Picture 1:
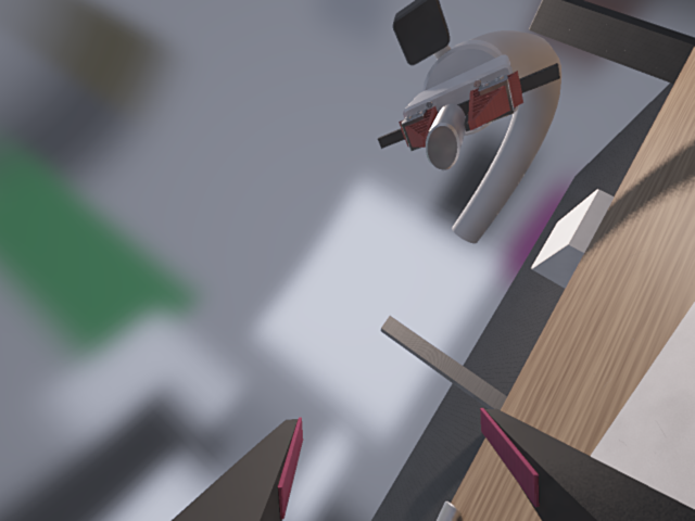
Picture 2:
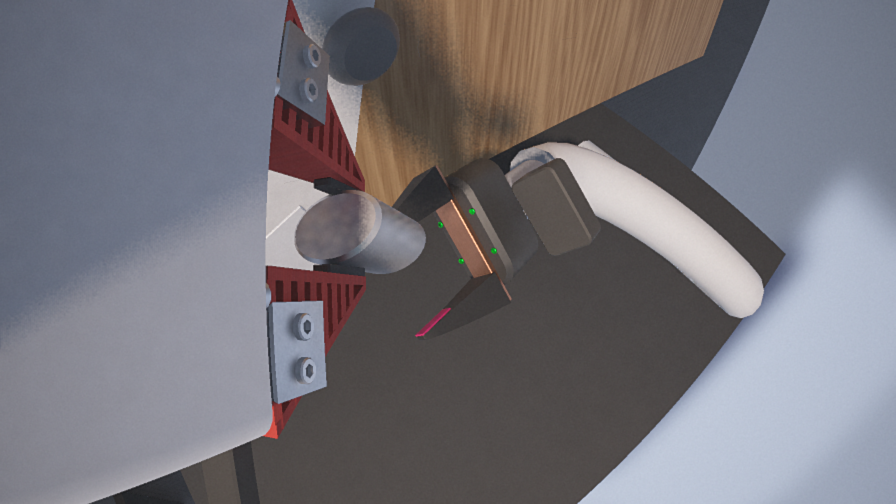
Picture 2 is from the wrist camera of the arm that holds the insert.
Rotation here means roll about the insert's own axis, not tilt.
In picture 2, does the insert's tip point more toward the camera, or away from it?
away
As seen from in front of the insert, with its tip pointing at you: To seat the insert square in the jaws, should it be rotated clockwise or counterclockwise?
counterclockwise
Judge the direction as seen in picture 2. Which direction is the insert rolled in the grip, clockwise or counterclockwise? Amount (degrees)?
counterclockwise, 15.6°
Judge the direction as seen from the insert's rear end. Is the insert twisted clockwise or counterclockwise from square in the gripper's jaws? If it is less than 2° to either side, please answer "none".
counterclockwise
